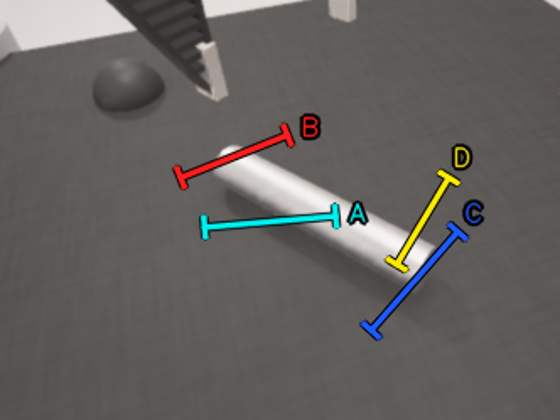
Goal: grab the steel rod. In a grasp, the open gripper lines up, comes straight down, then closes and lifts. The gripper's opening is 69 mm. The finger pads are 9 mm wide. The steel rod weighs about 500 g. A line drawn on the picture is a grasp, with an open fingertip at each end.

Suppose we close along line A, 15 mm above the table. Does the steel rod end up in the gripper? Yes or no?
No
